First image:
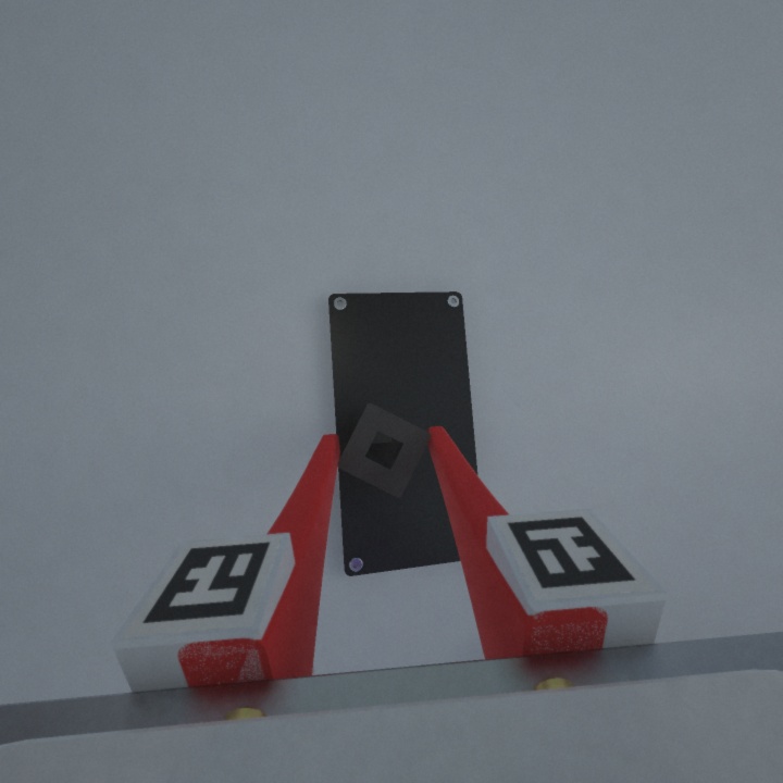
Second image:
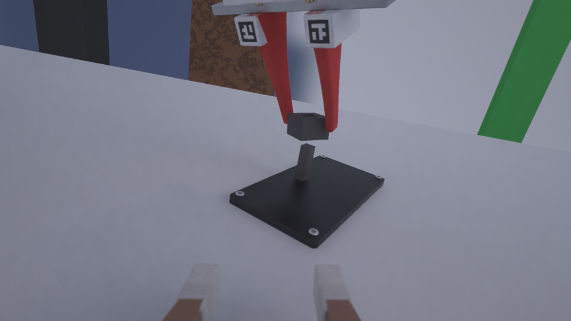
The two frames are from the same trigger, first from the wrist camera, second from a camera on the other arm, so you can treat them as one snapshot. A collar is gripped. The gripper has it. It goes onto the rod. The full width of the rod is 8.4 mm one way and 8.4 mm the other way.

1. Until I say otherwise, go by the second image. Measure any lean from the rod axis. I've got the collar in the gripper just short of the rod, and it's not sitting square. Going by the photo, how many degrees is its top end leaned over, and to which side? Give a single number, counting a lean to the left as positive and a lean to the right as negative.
6°
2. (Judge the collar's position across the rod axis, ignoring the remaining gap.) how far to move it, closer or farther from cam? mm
farther, 4.3 mm
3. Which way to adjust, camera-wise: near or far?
Far.
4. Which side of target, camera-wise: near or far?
Near.
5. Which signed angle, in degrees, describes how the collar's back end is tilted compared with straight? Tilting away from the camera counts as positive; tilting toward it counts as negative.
+3°
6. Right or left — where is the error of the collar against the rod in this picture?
Left
